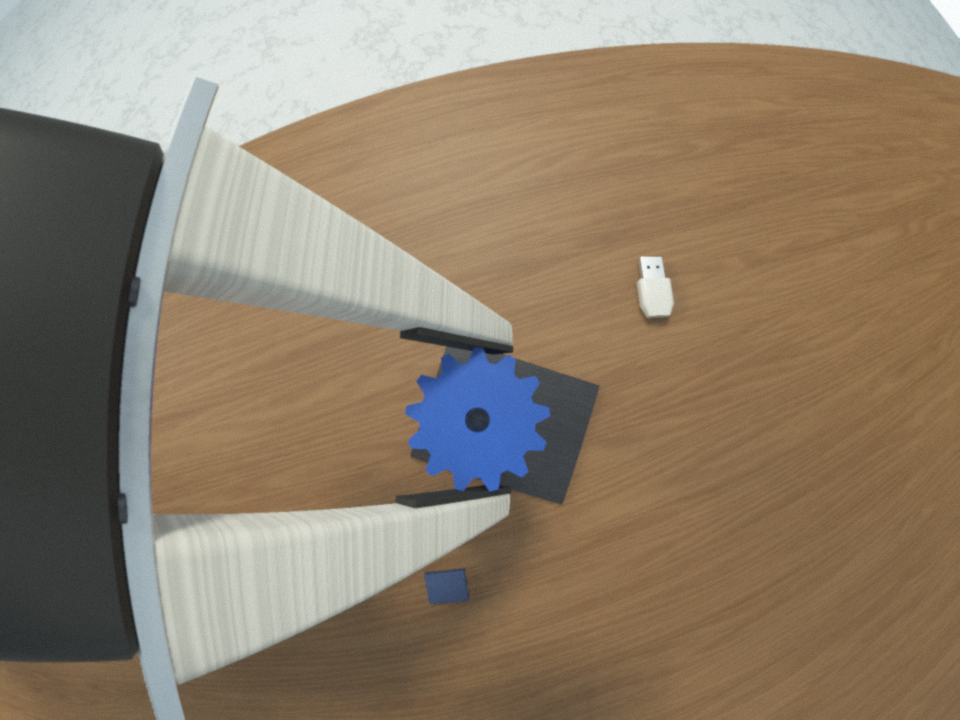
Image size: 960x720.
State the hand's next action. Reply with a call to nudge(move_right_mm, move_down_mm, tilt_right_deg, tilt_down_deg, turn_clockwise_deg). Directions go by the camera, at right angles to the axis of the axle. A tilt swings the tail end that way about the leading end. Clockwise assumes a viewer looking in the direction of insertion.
nudge(0.0, 0.0, 0, 0, 0)
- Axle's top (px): [478, 419]
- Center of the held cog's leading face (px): [478, 419]
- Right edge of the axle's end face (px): [488, 419]
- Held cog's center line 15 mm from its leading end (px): [477, 420]
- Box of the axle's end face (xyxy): [467, 409, 488, 430]
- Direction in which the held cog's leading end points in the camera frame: [0.00, 0.13, 0.99]
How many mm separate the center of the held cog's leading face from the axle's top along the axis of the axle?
Unclear from nearly end-on: about 0 to 5 mm. A look from the side would help.
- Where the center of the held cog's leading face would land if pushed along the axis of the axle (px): [478, 419]
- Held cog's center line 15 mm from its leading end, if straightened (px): [477, 419]
